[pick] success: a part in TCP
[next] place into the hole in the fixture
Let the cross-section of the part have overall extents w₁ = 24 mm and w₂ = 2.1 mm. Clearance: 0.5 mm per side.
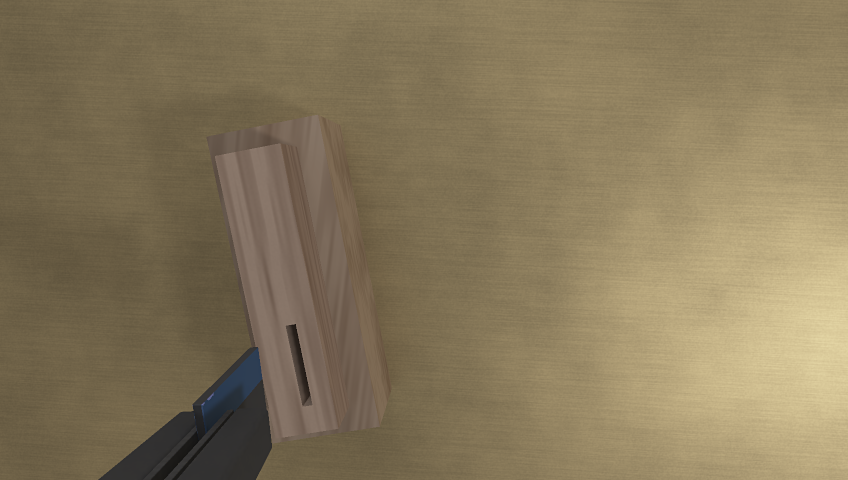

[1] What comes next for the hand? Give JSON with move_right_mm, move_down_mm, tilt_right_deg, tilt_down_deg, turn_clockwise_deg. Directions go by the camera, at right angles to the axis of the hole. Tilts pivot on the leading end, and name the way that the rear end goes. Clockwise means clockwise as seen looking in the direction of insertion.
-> {"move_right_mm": 4.0, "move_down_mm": 0.5, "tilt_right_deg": 2, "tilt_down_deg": -5, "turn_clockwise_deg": -6}
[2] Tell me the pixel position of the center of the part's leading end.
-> (260, 390)
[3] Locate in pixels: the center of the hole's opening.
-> (299, 365)
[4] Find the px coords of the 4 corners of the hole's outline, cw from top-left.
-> (285, 325), (295, 324), (312, 405), (302, 406)
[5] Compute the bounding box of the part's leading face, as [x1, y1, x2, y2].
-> [250, 346, 270, 433]
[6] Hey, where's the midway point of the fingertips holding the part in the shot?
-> (224, 431)
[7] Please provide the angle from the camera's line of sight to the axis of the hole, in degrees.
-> 23
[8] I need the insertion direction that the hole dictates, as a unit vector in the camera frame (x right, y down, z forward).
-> [0.05, -0.10, 0.99]
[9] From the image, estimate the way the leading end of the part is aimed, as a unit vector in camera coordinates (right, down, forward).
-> [0.08, -0.19, 0.98]
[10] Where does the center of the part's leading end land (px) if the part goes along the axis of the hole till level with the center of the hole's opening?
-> (285, 363)
